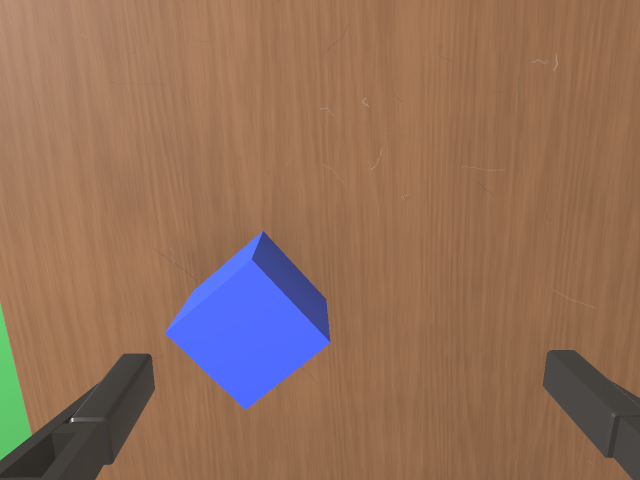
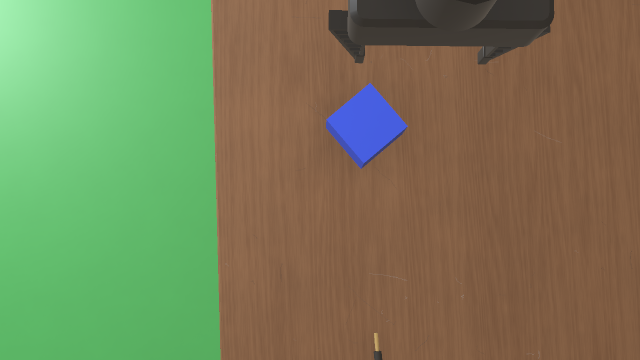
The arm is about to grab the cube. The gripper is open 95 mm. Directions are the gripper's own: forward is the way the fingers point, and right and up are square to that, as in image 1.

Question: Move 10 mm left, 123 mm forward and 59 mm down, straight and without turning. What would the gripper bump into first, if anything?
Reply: The cube

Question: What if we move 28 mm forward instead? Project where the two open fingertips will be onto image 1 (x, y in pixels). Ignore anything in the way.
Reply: [184, 322] and [498, 320]
